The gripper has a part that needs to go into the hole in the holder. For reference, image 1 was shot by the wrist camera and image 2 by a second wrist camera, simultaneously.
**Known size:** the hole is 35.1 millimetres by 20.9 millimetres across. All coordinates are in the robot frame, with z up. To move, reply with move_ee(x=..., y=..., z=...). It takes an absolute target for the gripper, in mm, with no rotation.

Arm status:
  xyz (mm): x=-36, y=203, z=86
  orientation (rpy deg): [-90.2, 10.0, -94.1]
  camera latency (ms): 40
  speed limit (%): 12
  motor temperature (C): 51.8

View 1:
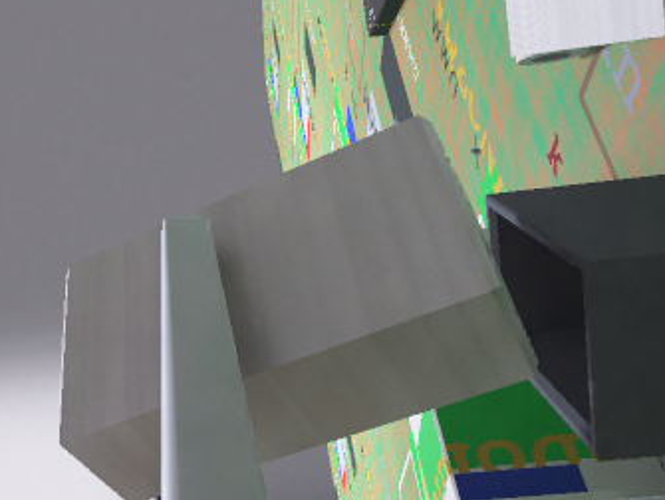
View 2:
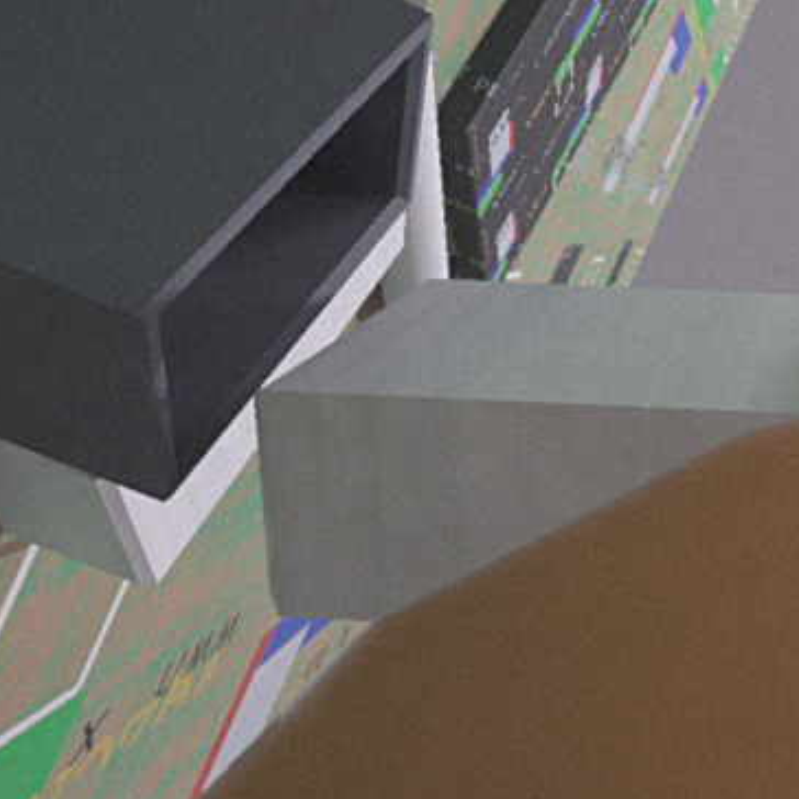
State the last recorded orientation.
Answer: [-90.2, 10.0, -94.1]
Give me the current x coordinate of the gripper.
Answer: -36 mm
